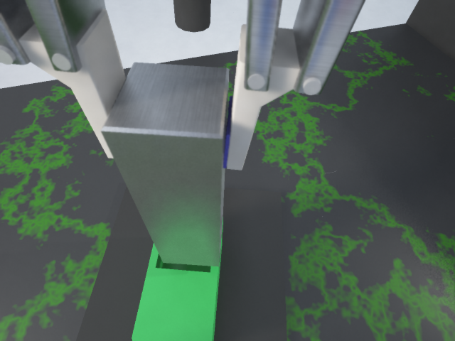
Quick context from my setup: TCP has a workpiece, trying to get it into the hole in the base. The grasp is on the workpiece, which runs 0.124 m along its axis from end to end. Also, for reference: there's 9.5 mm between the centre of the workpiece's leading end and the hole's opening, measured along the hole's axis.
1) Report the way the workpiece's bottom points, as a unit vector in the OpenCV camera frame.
[-0.03, 0.60, 0.80]
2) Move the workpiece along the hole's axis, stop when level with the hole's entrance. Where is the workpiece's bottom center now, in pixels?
[195, 243]
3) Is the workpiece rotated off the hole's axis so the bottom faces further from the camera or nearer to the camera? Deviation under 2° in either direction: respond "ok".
nearer
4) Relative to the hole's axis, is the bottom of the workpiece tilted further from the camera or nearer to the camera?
nearer
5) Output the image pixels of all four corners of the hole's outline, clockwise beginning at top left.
[166, 217], [215, 221], [210, 272], [155, 267]
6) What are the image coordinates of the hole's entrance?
[187, 243]
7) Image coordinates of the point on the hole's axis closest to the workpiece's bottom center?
[185, 238]
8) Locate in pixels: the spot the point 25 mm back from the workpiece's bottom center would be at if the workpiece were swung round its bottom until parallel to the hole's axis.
[192, 225]
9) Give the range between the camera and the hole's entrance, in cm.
20.9 cm
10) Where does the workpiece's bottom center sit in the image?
[194, 238]
